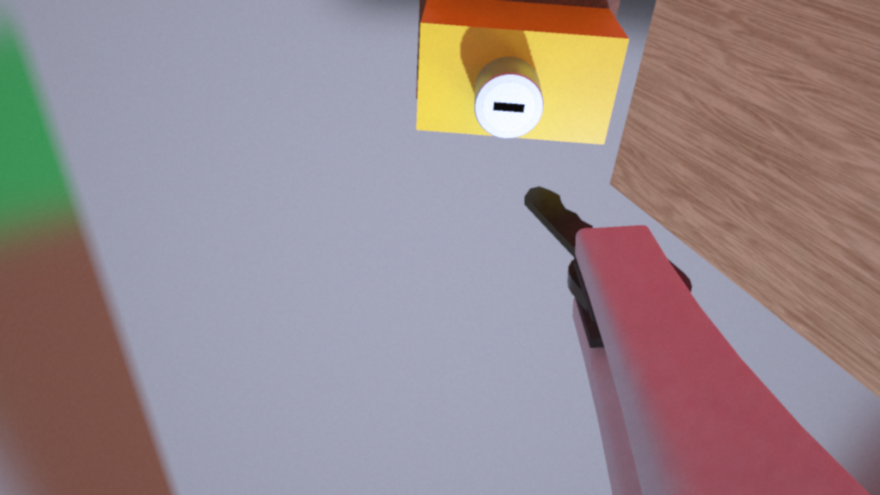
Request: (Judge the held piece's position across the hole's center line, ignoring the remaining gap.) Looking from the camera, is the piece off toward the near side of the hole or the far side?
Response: Far side

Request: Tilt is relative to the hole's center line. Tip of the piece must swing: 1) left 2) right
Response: 2

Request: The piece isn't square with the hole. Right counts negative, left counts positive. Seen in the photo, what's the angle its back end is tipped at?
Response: -22°

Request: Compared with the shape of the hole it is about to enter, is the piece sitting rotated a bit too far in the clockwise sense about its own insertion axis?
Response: No

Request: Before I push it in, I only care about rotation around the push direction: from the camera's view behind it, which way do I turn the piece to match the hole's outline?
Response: Clockwise

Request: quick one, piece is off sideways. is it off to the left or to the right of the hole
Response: to the right
